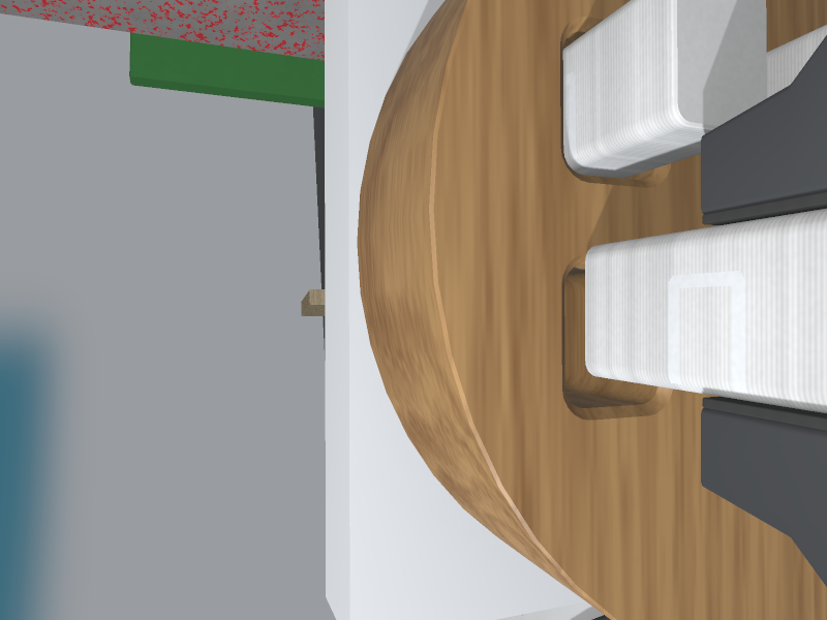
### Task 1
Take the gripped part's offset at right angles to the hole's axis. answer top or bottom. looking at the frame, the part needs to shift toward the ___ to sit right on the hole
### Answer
bottom

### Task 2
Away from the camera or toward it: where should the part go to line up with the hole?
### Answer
Toward it

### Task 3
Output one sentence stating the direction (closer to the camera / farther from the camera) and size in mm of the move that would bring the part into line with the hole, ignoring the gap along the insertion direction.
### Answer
Move it 1 mm closer to the camera.

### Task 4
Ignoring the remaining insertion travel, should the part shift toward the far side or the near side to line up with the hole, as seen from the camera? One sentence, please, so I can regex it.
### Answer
It should shift toward the near side.
